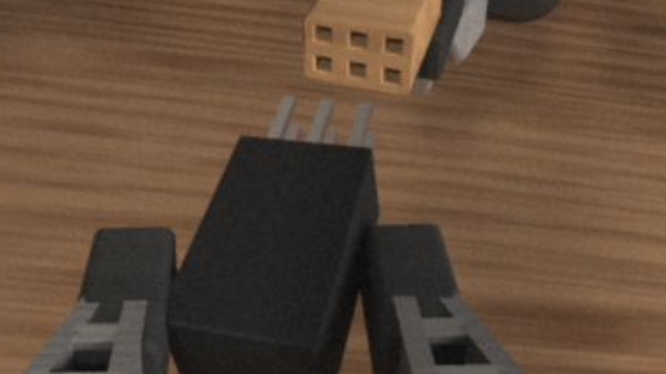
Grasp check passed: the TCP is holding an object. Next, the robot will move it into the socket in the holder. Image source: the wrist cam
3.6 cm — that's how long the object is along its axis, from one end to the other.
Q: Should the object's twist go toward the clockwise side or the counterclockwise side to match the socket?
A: clockwise
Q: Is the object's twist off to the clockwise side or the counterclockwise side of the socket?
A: counterclockwise
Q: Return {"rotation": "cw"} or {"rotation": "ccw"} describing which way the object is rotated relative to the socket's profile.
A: {"rotation": "ccw"}
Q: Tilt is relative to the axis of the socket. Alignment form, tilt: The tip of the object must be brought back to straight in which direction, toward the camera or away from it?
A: The tip must be brought back 5° away from the camera.
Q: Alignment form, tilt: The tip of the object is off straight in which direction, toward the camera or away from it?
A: The tip is off straight by 5° toward the camera.
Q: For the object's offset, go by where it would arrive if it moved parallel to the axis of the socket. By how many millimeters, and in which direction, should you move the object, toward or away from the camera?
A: 1.7 mm toward the camera
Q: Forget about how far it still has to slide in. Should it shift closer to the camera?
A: Yes
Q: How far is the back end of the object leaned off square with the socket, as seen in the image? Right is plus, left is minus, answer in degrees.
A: 6°
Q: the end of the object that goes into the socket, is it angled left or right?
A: left
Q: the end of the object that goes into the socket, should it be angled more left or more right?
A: right
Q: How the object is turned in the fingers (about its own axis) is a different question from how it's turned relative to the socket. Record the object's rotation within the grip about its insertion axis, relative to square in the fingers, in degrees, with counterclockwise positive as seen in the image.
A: +10°
